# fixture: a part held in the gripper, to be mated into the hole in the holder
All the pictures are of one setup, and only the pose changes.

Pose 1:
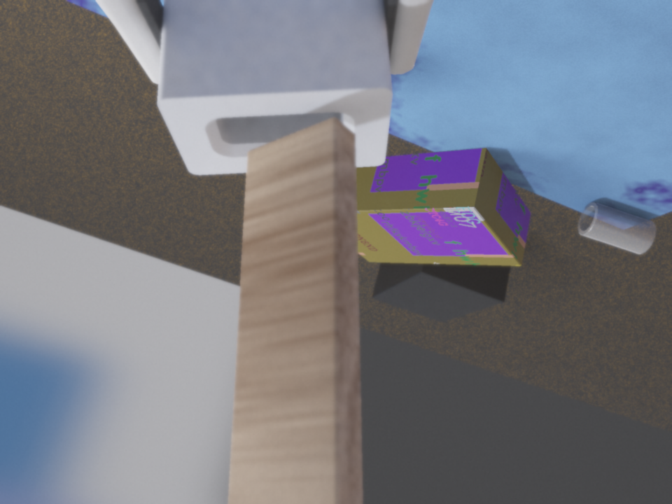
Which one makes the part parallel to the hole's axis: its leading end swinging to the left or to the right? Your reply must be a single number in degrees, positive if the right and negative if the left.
-3
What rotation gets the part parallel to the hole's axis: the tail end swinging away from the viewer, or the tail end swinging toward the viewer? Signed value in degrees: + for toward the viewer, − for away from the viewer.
-1
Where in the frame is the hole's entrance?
(281, 136)
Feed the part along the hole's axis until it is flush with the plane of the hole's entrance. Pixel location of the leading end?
(299, 126)

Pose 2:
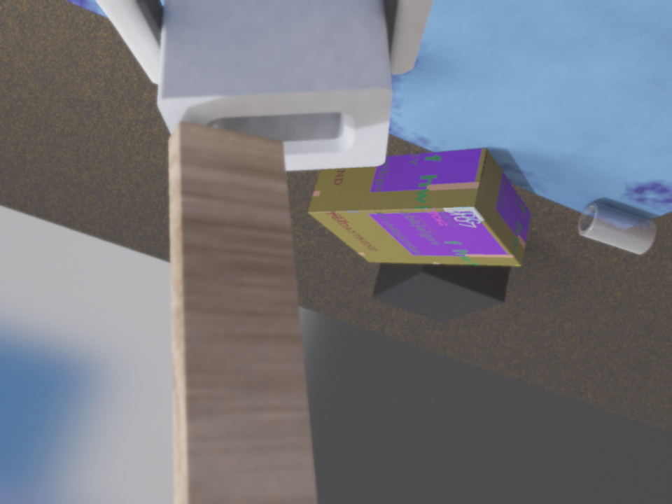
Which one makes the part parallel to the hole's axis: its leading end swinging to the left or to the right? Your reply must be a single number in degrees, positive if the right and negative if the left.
3
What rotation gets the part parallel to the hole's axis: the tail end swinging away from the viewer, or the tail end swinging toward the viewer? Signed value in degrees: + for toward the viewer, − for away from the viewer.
-1
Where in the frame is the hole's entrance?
(281, 136)
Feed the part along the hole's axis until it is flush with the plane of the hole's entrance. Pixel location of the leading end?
(227, 131)

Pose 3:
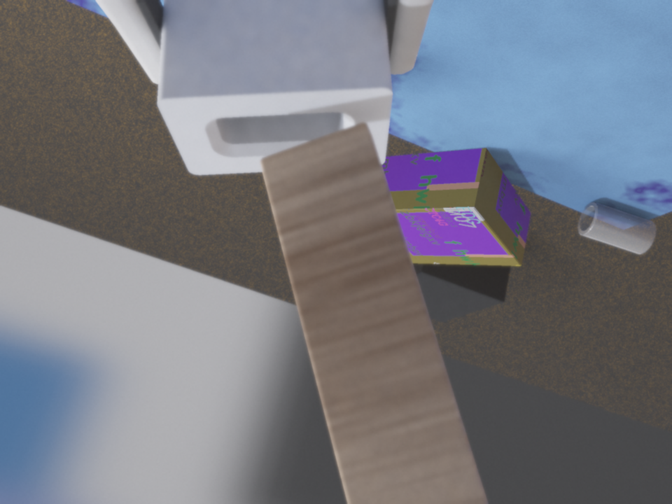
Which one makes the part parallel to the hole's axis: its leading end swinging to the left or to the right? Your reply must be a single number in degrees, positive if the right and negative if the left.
13
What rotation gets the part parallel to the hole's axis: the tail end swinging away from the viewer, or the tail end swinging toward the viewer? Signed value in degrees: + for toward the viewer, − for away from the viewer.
5
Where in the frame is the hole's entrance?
(281, 136)
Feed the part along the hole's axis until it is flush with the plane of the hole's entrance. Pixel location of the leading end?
(314, 120)

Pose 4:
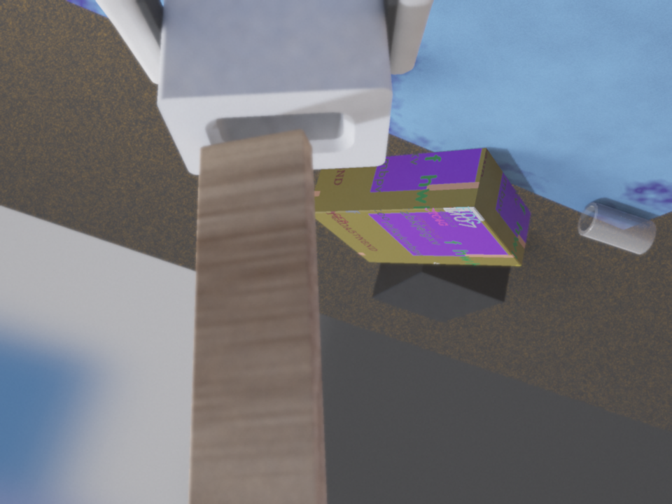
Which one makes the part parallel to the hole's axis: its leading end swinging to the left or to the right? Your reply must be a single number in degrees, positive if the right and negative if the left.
0
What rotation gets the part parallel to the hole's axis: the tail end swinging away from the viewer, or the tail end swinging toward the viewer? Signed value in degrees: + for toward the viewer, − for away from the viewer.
0
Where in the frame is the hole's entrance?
(281, 136)
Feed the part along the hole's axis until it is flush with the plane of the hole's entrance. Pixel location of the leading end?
(256, 135)

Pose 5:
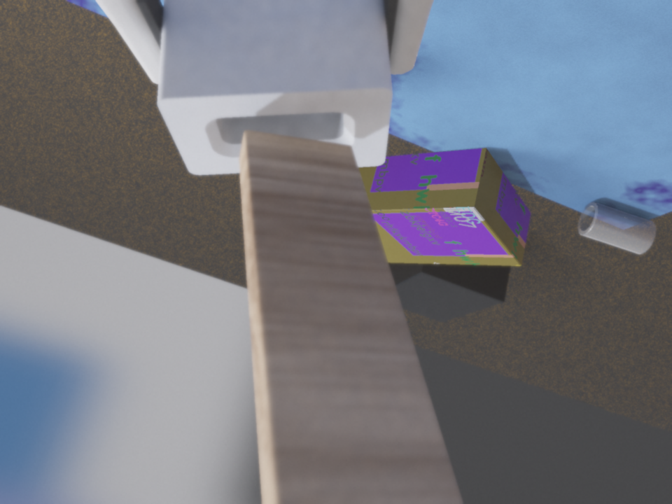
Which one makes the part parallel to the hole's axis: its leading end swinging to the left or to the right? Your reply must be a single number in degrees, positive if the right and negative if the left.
5
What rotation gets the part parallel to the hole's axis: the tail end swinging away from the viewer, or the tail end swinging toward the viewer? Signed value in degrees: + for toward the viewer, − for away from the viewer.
-27
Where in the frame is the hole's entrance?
(281, 136)
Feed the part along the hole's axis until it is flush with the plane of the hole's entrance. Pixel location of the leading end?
(294, 131)
